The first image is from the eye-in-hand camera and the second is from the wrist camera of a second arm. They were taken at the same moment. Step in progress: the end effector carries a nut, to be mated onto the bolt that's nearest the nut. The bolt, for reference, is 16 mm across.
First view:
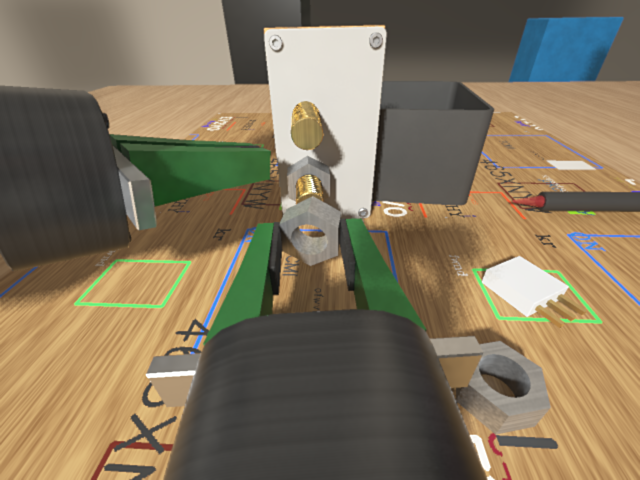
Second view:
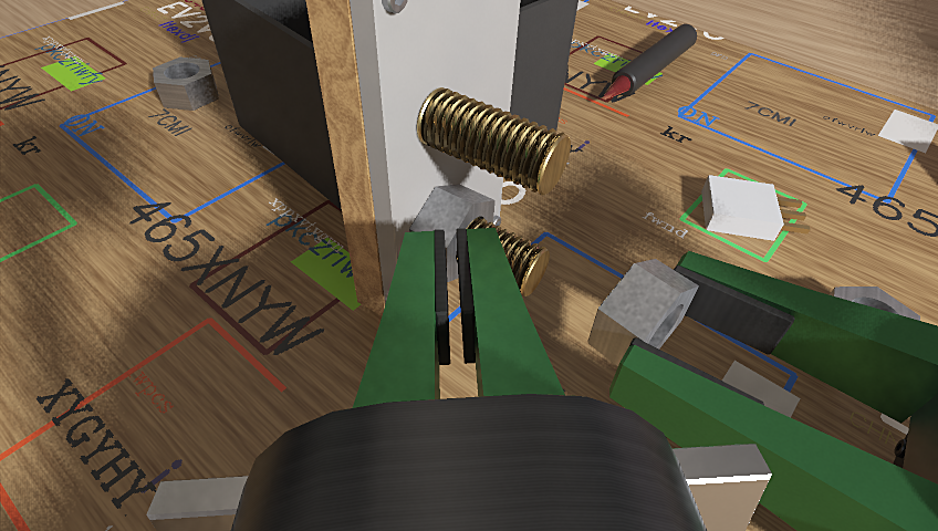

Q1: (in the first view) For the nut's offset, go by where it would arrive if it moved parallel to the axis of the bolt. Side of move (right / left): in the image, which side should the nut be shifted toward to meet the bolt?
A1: Left
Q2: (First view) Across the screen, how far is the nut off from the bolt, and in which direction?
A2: 1.5 mm to the right
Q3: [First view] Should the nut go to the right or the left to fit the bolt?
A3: It should go to the left.
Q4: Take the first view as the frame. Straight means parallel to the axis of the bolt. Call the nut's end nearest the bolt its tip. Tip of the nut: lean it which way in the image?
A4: Left
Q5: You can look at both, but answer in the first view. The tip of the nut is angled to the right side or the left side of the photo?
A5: It is angled to the right side.
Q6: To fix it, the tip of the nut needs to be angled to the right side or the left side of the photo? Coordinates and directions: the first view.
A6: It needs to be angled to the left side.
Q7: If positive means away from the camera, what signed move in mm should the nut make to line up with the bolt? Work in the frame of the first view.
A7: +3.8 mm
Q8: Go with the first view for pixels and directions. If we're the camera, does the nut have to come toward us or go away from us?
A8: away from us
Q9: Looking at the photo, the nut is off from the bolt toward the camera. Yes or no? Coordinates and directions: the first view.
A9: Yes
